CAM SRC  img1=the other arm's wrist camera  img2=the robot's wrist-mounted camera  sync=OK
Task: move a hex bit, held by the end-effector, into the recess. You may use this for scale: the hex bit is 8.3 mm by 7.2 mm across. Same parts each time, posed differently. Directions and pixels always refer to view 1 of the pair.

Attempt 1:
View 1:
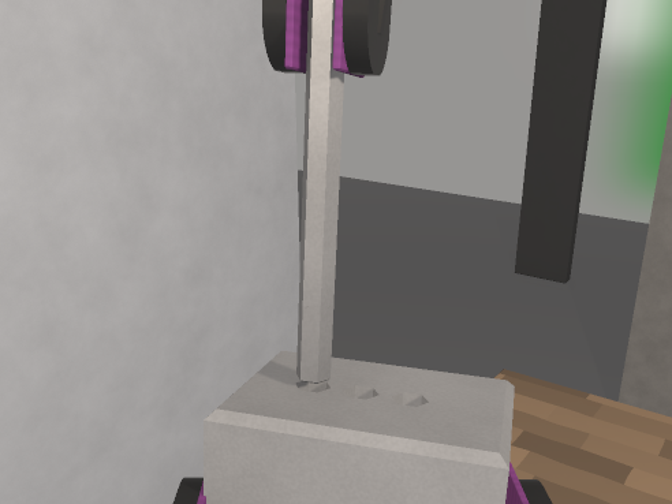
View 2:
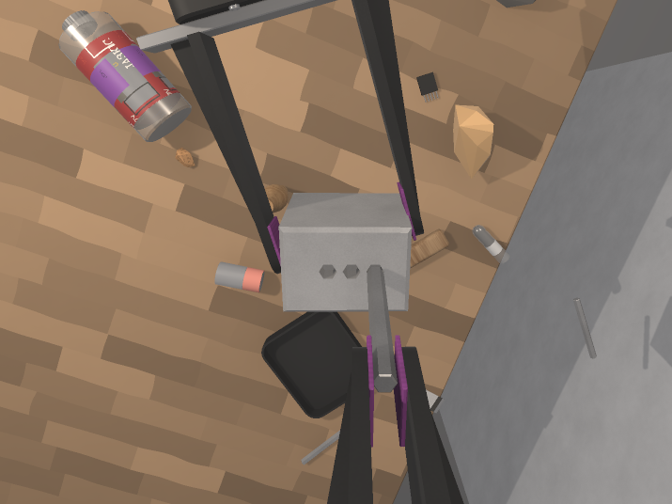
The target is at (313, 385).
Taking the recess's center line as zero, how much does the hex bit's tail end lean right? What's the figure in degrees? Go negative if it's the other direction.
0
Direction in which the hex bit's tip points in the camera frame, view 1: [-0.05, 0.96, 0.26]

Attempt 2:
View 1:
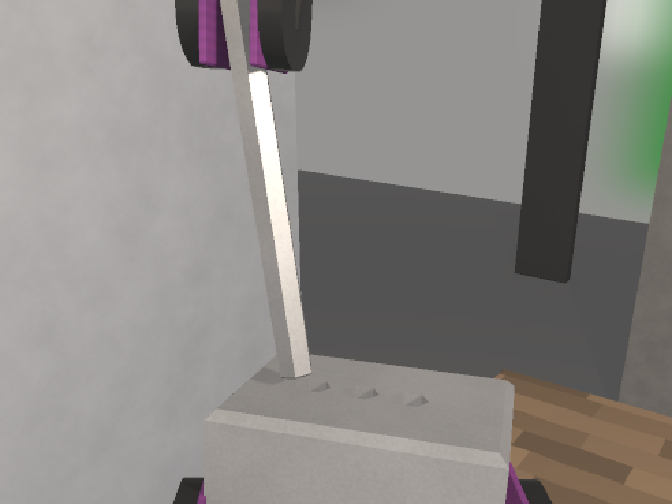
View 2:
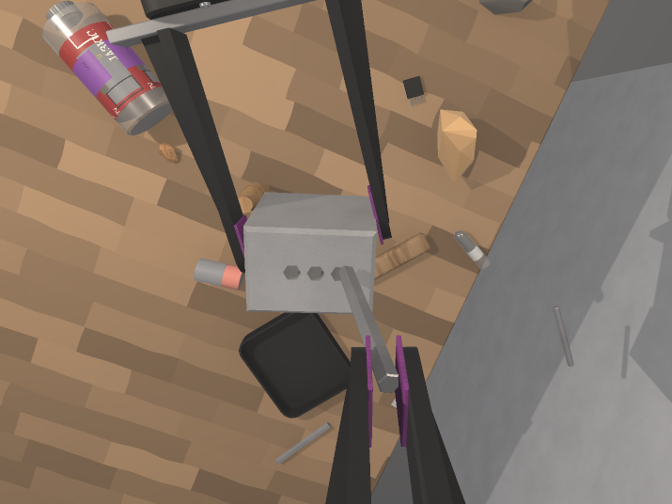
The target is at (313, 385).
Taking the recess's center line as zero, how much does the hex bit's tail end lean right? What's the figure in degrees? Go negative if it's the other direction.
-10
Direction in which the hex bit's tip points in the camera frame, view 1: [0.13, 0.97, 0.20]

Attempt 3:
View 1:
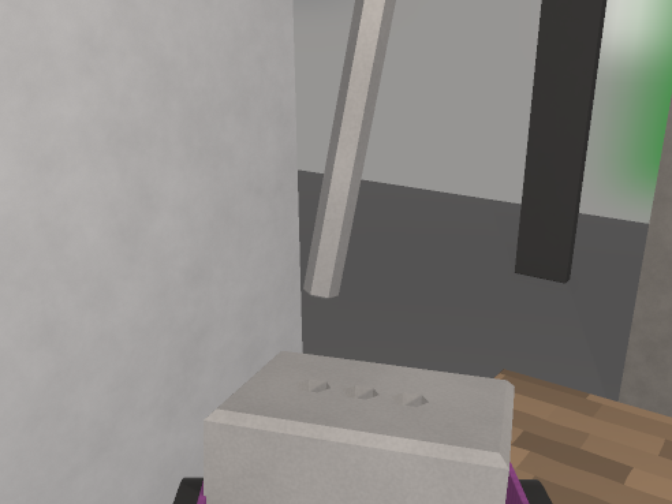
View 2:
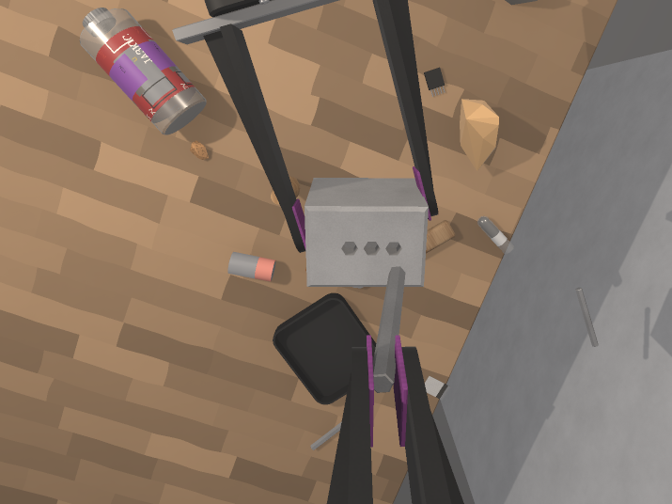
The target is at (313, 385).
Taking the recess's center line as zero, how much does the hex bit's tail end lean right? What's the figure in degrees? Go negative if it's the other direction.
+8
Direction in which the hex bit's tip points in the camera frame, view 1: [-0.19, 0.94, 0.28]

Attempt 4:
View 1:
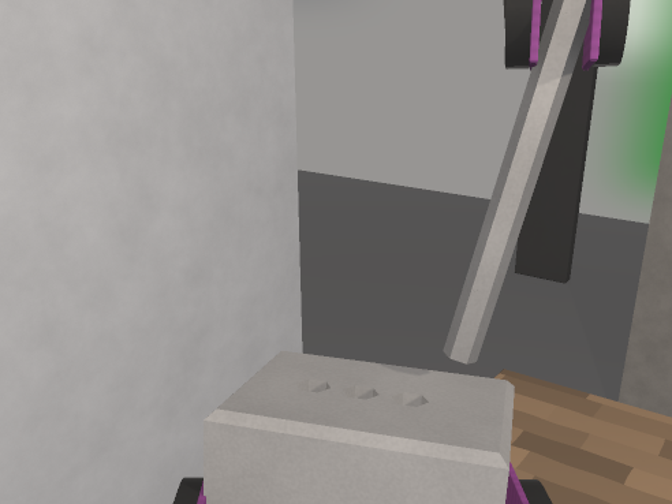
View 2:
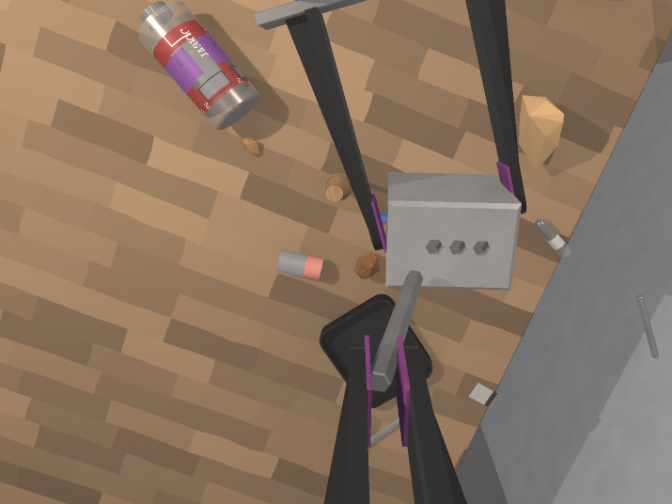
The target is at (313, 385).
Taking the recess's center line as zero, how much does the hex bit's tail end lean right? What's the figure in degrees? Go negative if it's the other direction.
+11
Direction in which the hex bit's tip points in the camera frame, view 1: [-0.24, 0.92, 0.31]

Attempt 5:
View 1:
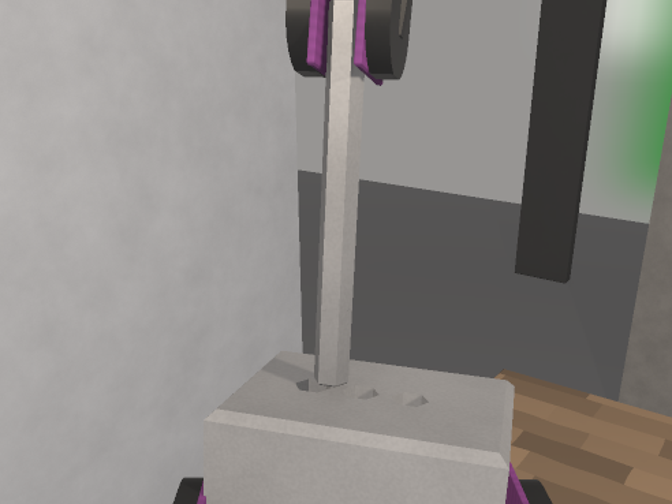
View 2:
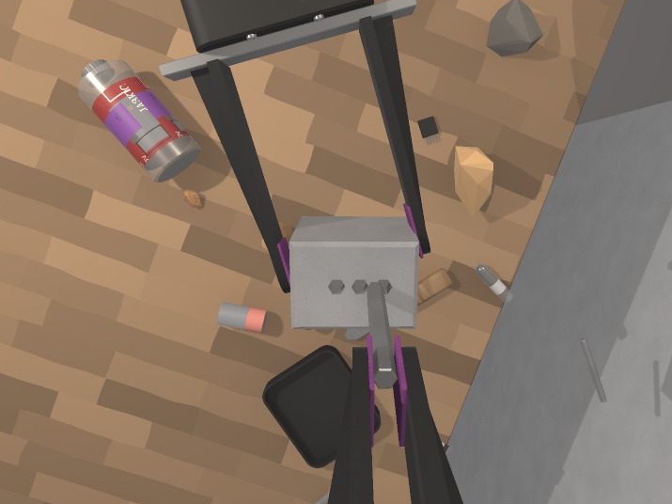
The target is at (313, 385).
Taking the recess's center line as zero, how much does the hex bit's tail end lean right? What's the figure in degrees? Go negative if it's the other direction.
0
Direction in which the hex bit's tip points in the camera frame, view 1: [-0.05, 0.96, 0.26]

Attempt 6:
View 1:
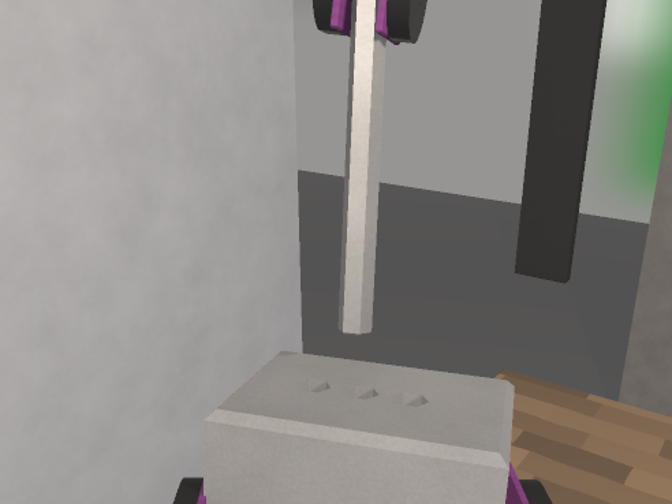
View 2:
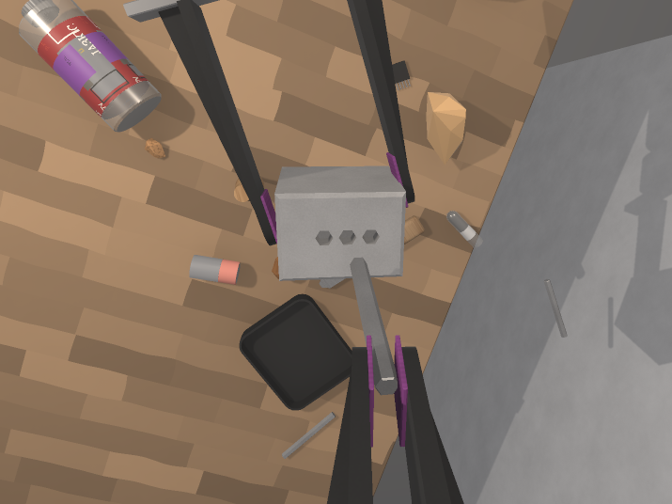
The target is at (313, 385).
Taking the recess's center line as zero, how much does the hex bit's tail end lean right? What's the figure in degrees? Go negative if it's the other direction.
0
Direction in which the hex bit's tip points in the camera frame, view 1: [-0.04, 0.99, 0.16]
